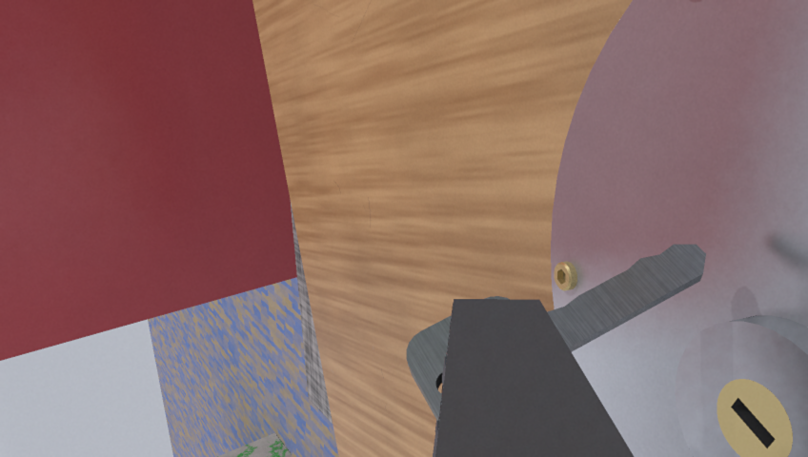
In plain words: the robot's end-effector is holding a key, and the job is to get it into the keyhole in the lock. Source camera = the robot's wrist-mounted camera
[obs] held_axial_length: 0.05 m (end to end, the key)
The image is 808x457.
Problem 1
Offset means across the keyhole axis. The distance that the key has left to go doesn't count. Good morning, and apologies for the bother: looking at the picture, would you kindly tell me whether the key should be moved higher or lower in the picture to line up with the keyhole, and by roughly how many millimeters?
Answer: Lower, by 27 mm
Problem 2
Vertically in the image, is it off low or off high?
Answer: High
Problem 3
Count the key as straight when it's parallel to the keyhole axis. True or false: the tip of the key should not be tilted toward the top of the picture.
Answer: True
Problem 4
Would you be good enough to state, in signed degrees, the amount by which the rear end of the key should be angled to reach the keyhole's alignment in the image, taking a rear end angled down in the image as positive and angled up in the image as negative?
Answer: -16°
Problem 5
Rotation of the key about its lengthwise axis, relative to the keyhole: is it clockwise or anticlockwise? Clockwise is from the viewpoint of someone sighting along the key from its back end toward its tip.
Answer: Clockwise
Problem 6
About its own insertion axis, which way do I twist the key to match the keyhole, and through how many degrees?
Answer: Counterclockwise, through 6 degrees.
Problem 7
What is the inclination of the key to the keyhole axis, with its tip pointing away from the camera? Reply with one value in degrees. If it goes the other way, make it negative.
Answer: -16
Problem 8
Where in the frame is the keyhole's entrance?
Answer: (752, 422)
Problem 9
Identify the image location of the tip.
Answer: (699, 252)
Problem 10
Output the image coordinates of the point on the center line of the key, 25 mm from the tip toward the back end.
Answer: (571, 322)
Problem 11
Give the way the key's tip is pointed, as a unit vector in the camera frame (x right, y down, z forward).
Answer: [0.88, -0.42, 0.19]
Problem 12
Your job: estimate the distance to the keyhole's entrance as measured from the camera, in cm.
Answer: 11.8 cm
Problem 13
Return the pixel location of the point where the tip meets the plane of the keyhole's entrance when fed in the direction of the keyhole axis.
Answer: (710, 251)
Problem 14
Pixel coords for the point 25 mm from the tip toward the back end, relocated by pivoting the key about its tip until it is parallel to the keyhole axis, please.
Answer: (572, 269)
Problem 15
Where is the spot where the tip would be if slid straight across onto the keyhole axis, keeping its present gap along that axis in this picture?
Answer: (741, 425)
